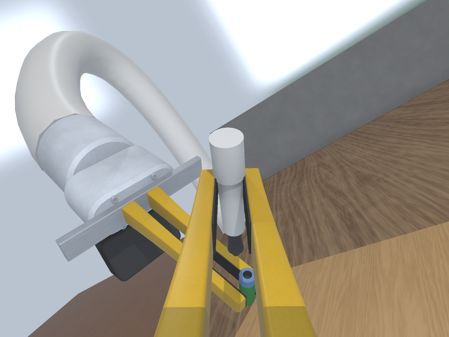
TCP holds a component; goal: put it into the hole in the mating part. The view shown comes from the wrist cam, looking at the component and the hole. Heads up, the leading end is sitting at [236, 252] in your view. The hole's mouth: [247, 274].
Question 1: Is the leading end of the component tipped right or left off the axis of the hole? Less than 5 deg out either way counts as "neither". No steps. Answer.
neither
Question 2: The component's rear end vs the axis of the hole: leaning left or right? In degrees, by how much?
2 deg left
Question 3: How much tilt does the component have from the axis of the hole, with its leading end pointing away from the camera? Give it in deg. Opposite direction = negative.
3
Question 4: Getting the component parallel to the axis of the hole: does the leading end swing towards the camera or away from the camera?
towards
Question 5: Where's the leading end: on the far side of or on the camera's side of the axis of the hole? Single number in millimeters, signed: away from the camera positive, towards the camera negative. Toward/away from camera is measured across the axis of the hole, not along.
-0.6
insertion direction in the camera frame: [0.03, 0.78, 0.63]
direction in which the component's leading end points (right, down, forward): [0.07, 0.75, 0.66]
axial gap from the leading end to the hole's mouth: 19.4 mm
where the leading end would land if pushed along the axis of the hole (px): [236, 275]
